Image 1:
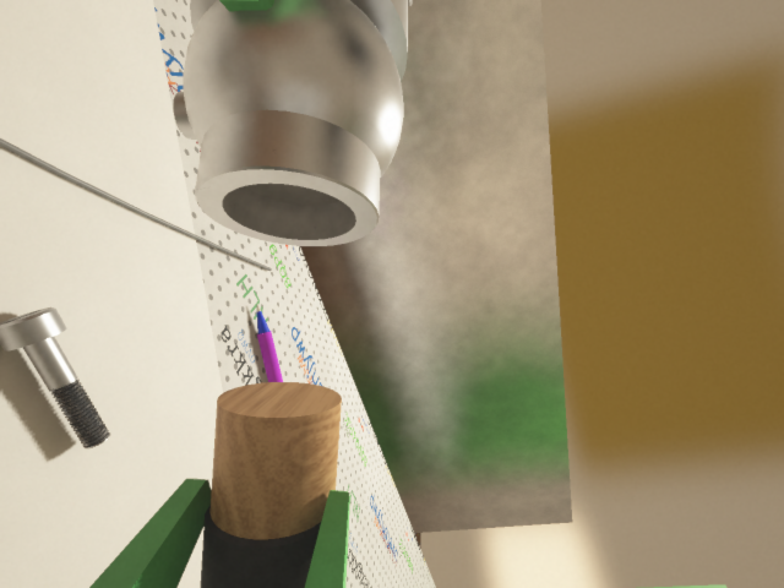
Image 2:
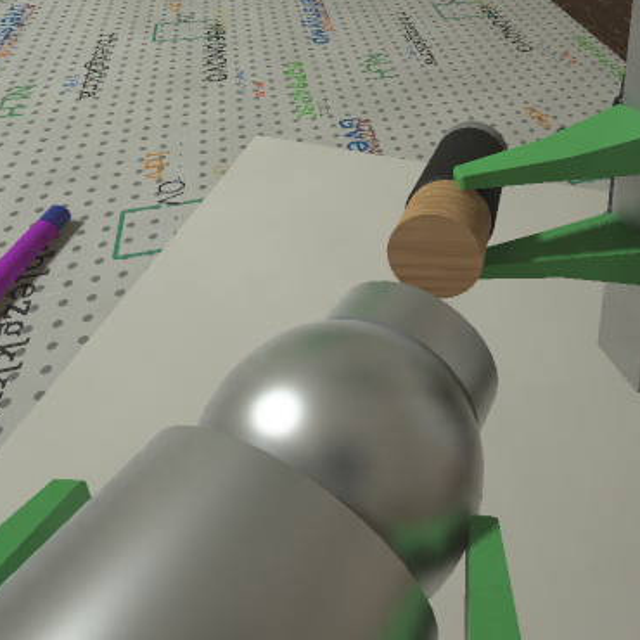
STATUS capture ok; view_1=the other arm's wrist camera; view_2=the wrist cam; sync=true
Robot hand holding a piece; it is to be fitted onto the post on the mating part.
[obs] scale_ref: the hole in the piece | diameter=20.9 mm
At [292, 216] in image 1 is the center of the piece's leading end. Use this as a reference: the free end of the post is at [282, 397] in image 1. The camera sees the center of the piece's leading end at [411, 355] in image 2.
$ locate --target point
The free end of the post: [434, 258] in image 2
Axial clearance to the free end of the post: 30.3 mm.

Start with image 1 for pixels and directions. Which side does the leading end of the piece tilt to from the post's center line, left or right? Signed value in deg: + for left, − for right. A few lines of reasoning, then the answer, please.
Leading end at [292, 216]
30 mm back along its center line: [304, 62]
If it were straight, that would be at [303, 30]
The difference has a component of 2.9 px right
At about 6.15 px/mm, that's 2.9 / 6.15 = 0.5 mm
Its back end leans asin(0.5 / 30) = 1° that way, so its leading end points left
So: 1
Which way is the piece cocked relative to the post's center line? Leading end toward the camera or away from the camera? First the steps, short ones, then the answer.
If it were straight, the piece would be seen about 100° from end-on
It's seen about 114° from end-on
Its back end leans 114 - 100 = 14° away from the camera, so its leading end points toward the camera
So: toward
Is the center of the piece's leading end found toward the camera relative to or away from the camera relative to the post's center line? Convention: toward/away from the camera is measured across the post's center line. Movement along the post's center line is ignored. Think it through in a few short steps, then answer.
Image 1: leading end at [292, 216], post at [282, 397]
Image 2: leading end at [411, 355], post at [434, 258]
Let g be the gap along the axis, d the offset away from image 1's camera, and s the offset to the right in image 1
s ≈ -0.3 mm
In image 1 it looks 28.3 mm out along the axis: 0.96 g + 0.28 d = 28.3
In image 2 it looks 2.0 mm across the axis (right is positive): -0.79 d - 0.62 s = 2.0
Solving: g = 30.1 mm, d = -2.3 mm
So: toward
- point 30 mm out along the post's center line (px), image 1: [293, 220]
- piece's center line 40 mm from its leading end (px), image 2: [226, 635]
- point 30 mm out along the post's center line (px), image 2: [397, 355]
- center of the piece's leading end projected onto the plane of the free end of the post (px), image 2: [445, 256]
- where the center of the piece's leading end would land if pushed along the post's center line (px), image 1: [280, 401]
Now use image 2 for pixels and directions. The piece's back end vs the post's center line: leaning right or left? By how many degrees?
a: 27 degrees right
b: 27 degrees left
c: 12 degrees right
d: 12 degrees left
d
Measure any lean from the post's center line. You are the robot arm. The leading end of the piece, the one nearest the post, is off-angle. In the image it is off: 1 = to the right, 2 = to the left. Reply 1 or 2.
1
